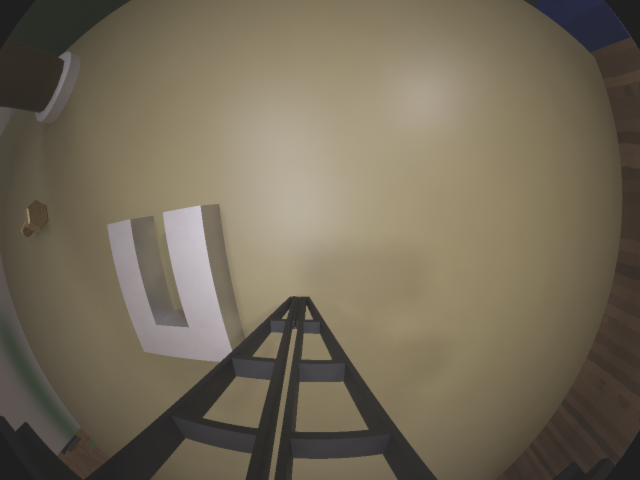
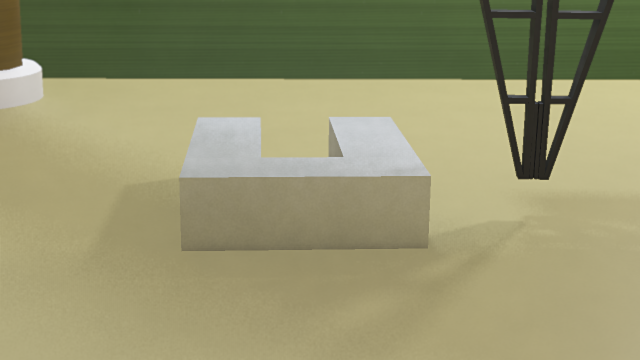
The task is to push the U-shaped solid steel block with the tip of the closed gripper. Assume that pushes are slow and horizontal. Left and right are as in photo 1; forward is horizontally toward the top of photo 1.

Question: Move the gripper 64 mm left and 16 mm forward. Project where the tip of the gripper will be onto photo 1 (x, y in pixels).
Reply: (196, 271)

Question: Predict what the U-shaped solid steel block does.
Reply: It slides, and turns counterclockwise by about 15° (seen from above).
